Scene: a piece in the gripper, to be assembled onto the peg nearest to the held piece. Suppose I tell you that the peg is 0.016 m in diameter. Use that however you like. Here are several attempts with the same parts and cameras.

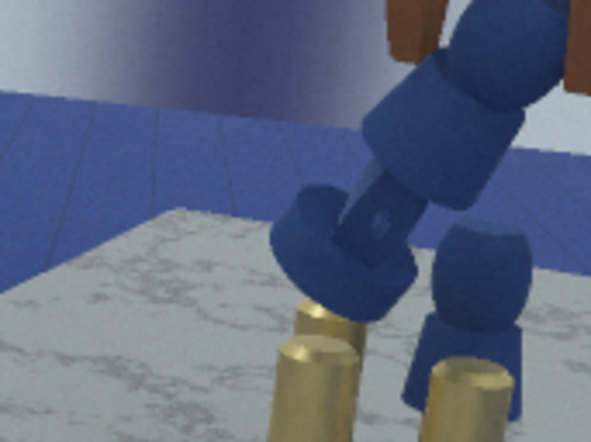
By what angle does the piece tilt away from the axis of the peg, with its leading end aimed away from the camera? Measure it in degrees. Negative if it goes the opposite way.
18

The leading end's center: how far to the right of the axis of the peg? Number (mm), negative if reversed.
-0.3
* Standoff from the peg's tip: 14.6 mm

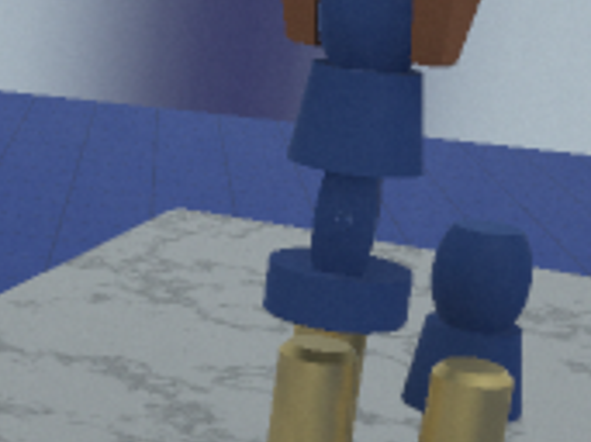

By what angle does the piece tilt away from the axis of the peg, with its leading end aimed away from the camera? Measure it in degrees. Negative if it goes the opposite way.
0

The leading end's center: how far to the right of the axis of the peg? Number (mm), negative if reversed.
1.9
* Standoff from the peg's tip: 6.8 mm

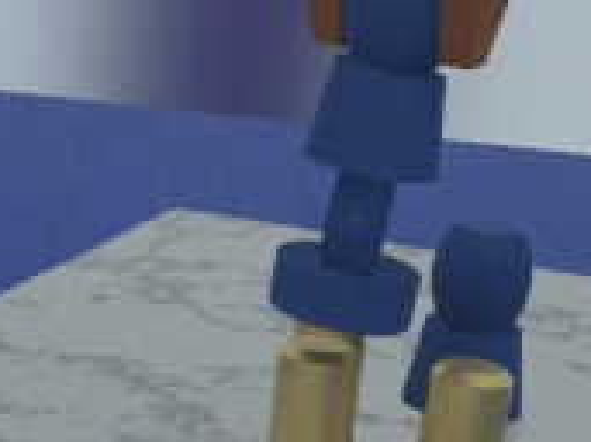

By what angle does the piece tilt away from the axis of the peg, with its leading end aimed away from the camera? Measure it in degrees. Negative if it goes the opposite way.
2

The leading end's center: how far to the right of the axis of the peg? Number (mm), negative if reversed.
2.7
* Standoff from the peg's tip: 7.7 mm
